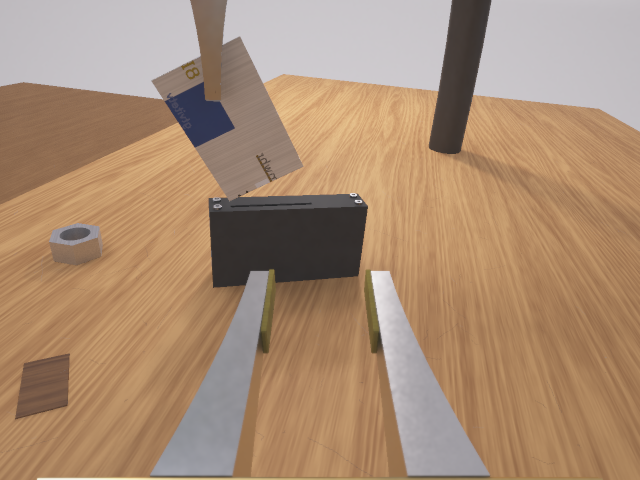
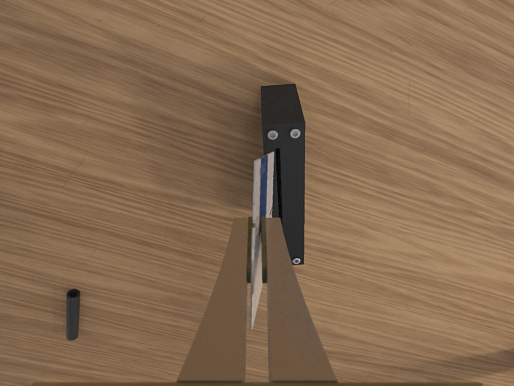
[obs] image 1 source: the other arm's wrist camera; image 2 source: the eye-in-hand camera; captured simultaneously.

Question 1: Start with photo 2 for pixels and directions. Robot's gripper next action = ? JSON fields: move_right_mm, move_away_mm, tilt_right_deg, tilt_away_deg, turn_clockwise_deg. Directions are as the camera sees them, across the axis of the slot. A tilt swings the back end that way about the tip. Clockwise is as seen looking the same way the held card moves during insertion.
{"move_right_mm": 4.9, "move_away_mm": 5.1, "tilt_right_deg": 4, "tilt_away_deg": 28, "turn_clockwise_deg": -4}
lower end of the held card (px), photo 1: [266, 183]
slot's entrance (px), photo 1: [272, 204]
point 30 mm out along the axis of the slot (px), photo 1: [273, 163]
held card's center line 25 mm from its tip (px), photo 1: [248, 152]
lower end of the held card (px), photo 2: [271, 200]
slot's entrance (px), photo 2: [279, 189]
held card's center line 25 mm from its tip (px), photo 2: [268, 209]
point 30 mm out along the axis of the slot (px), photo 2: [282, 222]
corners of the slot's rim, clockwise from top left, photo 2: [275, 148], [279, 148], [282, 223], [279, 224]
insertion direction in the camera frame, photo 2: [0.00, -0.59, 0.80]
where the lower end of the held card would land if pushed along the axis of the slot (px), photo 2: [270, 182]
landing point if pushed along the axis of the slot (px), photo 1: [266, 208]
